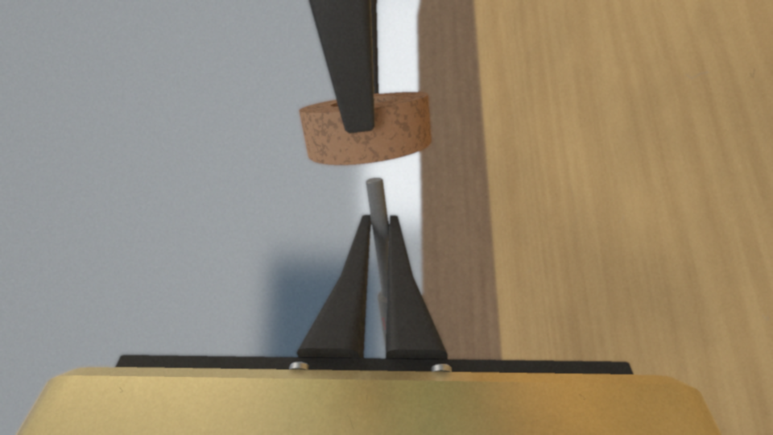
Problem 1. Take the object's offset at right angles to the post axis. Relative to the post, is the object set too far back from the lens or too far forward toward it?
Too far forward toward the lens, 28 mm.

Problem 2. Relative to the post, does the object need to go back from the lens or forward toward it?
Back from the lens, 28 mm.
